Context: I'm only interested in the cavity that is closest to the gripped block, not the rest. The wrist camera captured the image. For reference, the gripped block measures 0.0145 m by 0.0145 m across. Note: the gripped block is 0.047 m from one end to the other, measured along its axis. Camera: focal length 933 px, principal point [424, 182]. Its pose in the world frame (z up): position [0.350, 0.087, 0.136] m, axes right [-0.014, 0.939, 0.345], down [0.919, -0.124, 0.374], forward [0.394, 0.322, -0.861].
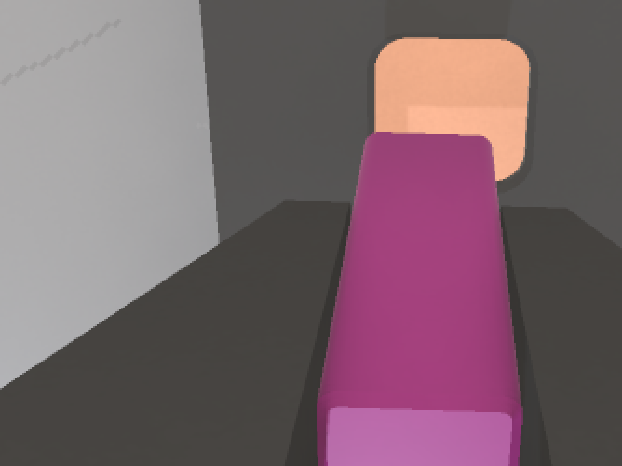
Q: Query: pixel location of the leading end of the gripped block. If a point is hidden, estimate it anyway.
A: [427, 188]
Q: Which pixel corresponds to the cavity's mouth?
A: [451, 116]
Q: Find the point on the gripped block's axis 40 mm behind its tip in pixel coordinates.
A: [419, 416]
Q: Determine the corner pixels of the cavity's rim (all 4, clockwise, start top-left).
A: [374, 39], [533, 41], [524, 187], [375, 185]
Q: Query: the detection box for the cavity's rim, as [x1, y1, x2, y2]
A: [374, 39, 533, 187]
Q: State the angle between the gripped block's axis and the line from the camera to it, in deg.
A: 27°
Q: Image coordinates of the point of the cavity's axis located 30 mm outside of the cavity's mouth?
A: [459, 215]
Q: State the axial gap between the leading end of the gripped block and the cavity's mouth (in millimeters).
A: 13 mm
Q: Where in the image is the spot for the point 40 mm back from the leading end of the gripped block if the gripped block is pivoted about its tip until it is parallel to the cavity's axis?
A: [428, 393]
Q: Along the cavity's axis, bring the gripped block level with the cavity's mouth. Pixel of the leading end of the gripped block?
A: [427, 147]
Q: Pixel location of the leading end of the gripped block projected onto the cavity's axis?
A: [454, 153]
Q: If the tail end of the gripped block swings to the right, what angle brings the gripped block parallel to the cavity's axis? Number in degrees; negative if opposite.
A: 1
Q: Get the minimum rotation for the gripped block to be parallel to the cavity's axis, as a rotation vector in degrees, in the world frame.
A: [-1, -3, -1]
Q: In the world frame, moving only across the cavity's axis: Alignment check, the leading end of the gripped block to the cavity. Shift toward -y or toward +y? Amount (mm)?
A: +y, 3 mm
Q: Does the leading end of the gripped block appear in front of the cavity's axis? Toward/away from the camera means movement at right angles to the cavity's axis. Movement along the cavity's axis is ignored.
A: no
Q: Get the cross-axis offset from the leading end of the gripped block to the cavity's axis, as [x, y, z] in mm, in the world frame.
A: [-4.4, 2.9, 1.1]
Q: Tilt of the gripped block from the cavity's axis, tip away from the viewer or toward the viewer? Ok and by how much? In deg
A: toward, 3°
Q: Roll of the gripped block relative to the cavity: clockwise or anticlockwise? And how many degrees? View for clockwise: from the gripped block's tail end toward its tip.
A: 0°
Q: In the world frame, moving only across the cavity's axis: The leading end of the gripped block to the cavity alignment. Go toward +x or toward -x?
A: -x
